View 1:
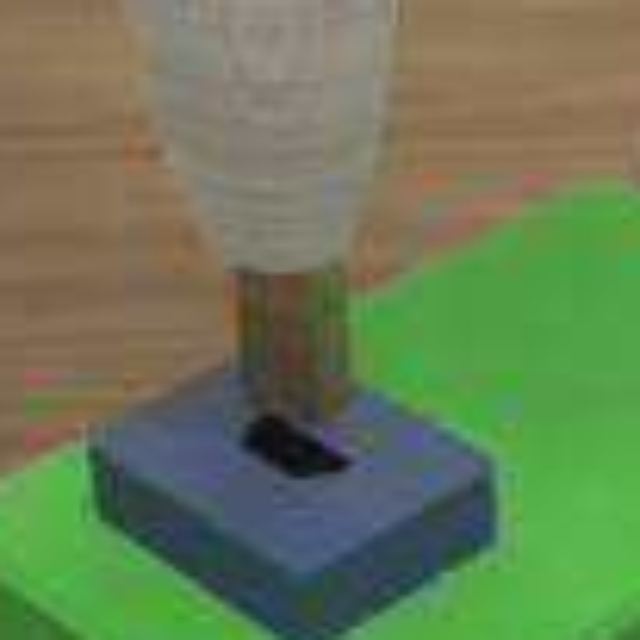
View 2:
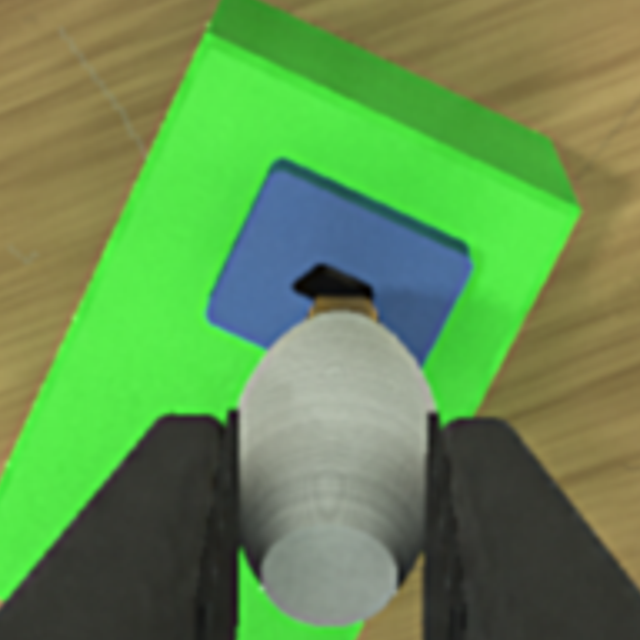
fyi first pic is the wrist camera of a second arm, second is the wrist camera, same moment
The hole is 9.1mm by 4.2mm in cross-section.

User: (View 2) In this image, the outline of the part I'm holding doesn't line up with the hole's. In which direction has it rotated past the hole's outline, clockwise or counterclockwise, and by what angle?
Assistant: Counterclockwise, 25°.

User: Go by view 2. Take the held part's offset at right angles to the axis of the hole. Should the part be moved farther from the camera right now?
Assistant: No

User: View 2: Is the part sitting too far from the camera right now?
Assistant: Yes
